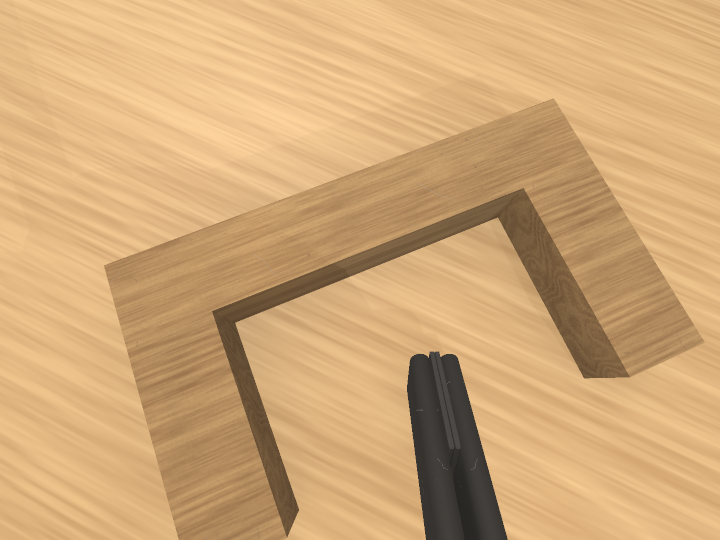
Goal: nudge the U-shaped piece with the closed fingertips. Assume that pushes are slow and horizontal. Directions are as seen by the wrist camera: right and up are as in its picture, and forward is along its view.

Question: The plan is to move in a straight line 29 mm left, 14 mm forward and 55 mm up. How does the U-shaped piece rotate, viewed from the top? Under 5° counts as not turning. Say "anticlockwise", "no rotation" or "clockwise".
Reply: no rotation

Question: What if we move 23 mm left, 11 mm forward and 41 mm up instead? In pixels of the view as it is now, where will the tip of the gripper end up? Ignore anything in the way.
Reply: [358, 239]

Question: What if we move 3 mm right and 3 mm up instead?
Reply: [440, 363]

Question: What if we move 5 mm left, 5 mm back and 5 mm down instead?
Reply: [418, 393]

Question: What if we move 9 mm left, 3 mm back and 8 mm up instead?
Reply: [401, 348]
